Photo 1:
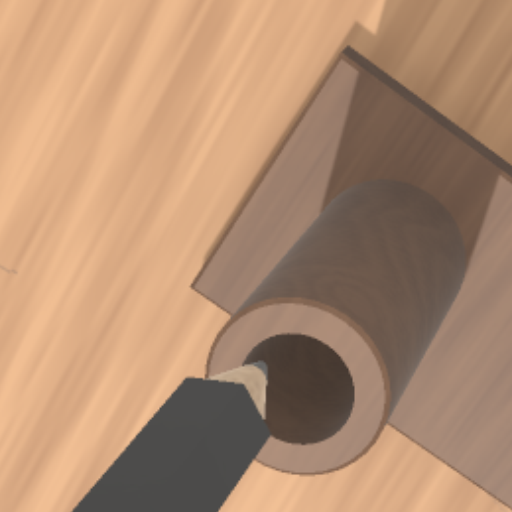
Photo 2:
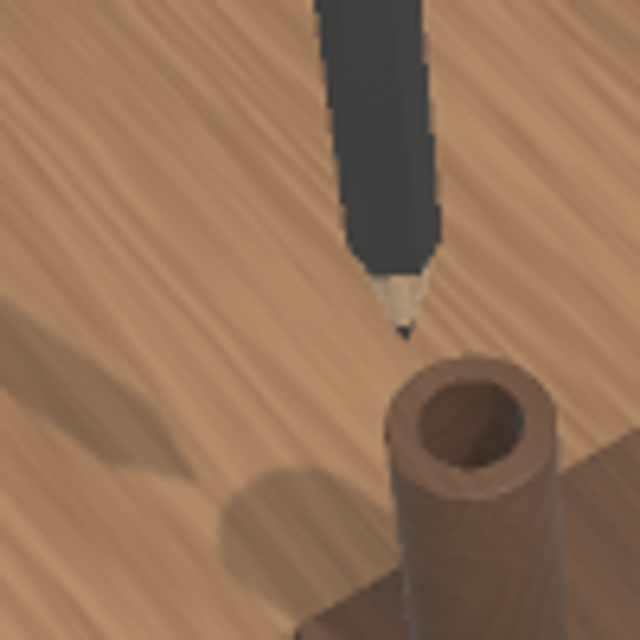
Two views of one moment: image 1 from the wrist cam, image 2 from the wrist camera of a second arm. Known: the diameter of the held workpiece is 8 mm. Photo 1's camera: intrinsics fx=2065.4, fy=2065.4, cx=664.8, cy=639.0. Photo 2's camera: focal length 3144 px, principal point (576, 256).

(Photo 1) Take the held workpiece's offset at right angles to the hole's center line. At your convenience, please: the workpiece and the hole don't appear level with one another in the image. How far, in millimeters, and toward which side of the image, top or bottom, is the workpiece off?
Toward the top, 5.5 mm
